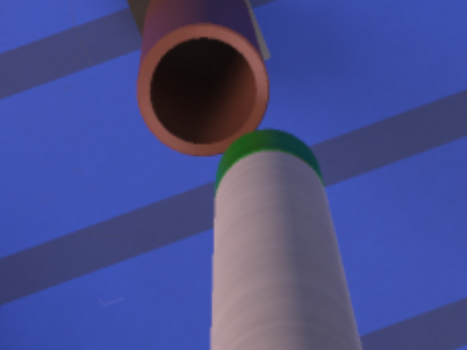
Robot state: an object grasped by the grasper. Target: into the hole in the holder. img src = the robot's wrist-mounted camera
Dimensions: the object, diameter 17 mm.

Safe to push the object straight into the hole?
No. Swing the object's back end 2° right, pivoting on its leading end. Shift the object 8.1 mm left and 15.1 mm closer to the camera. Then slide it straight in.
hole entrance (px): (203, 90)
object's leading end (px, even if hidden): (268, 179)
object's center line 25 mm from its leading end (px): (274, 242)
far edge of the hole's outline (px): (211, 143)
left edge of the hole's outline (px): (150, 99)
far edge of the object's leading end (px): (275, 225)
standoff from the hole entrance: 2.7 mm
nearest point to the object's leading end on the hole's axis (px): (203, 95)
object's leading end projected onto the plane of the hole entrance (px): (267, 174)
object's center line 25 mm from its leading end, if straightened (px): (282, 242)
